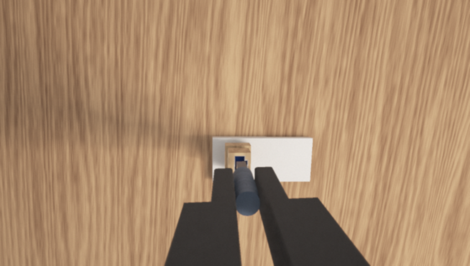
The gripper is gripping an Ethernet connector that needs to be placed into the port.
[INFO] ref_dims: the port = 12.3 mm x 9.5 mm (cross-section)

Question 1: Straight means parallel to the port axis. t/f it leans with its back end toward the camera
false
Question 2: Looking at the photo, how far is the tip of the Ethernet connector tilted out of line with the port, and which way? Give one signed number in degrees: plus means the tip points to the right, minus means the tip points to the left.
1.8°
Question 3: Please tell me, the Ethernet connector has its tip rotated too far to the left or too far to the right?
Too far to the right.
